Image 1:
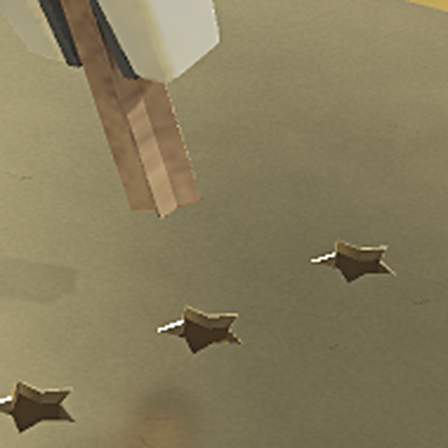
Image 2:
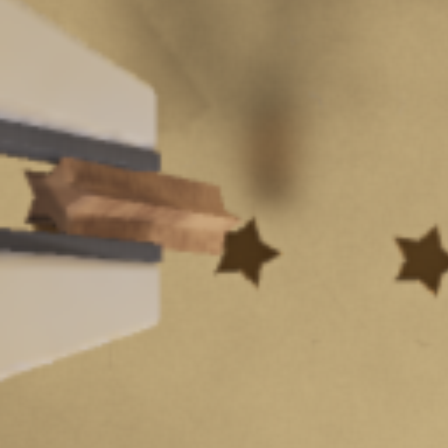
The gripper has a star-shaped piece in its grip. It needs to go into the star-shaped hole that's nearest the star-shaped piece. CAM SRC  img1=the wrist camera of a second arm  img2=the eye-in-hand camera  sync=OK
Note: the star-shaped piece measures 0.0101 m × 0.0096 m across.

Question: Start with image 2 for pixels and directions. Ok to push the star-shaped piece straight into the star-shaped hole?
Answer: No. Tilt the star-shaped piece's back end 11 degrees right and 14 degrees down in the image, pivoting on its tip. Roll it 3 degrees clockwise, as seen from its back end. Move the star-shaped piece 7.8 mm down in the image. Then push it straight in.

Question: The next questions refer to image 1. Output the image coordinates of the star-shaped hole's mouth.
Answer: x=203, y=329

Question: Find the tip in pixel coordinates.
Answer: x=169, y=202

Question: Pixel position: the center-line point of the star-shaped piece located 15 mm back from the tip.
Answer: x=138, y=105

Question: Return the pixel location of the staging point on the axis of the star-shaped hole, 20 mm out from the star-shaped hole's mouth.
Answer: x=208, y=203

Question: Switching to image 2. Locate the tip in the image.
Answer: x=211, y=221

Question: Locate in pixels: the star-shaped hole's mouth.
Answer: x=243, y=252

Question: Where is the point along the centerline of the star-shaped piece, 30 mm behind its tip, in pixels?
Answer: x=92, y=202

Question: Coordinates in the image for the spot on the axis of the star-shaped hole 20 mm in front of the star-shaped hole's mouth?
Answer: x=207, y=279

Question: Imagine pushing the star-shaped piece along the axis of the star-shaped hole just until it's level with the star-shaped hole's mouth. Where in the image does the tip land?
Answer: x=241, y=203

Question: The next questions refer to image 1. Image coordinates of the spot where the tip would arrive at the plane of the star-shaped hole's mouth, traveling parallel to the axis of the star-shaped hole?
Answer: x=167, y=304
